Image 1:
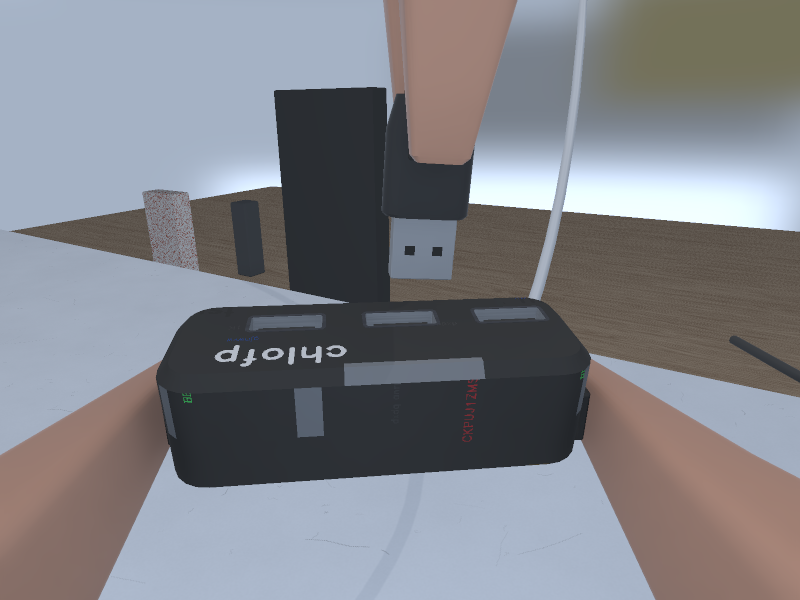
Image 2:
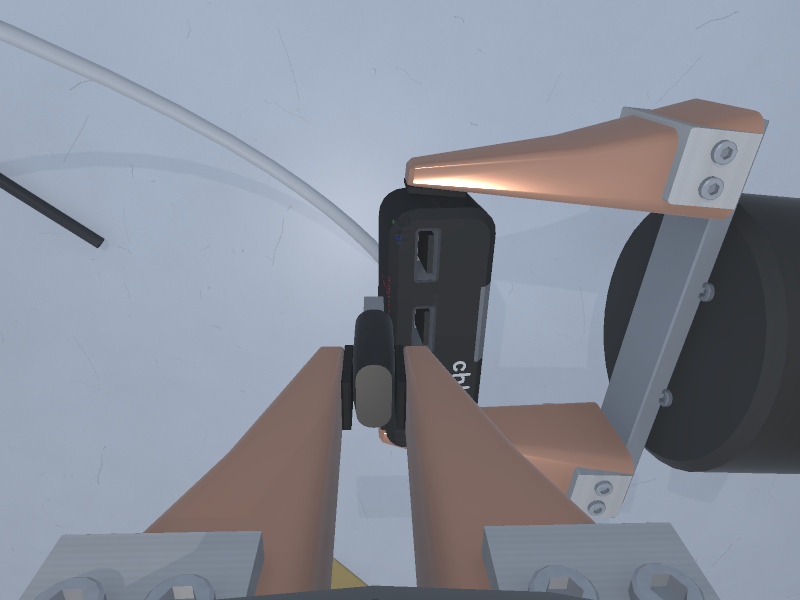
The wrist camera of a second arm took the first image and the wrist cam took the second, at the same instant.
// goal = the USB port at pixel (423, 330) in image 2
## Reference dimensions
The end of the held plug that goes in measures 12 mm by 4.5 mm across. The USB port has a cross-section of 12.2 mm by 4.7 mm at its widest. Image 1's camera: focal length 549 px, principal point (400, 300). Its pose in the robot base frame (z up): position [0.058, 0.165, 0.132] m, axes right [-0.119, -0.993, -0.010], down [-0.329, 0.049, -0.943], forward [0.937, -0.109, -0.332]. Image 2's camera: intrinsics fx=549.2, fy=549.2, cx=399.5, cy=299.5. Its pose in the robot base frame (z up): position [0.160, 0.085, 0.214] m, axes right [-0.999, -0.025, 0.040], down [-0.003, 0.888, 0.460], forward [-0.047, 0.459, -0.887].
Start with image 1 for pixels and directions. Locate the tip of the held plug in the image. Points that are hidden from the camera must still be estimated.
(419, 276)
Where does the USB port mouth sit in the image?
(400, 318)
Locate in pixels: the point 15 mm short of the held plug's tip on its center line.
(425, 200)
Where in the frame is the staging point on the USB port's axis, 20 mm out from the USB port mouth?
(403, 208)
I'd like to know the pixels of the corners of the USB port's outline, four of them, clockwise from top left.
(365, 313), (432, 311), (436, 323), (366, 326)
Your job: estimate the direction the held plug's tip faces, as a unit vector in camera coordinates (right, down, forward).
[-0.07, 0.94, 0.32]
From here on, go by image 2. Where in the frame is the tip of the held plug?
(373, 319)
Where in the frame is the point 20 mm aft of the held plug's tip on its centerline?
(373, 360)
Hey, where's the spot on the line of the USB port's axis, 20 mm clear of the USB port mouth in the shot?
(442, 375)
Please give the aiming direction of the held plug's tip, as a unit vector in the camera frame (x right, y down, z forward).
[-0.04, -0.39, 0.92]
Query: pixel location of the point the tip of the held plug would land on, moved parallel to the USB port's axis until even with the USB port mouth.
(372, 314)
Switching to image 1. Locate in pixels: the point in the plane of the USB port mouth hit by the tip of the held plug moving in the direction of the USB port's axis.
(418, 287)
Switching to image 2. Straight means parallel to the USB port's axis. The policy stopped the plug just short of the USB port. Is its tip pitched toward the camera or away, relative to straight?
Its tip is pitched away from the camera.
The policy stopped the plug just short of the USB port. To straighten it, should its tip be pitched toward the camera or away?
Its tip should be pitched toward the camera.
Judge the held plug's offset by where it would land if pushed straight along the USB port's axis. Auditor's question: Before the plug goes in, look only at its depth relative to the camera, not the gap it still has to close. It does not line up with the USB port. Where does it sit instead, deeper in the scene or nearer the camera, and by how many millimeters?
Nearer the camera, 8.8 mm
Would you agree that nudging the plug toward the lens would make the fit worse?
Yes
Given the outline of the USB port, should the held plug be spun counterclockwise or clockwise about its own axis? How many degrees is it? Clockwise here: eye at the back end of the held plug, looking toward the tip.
0°
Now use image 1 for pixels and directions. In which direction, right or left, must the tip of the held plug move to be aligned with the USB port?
left
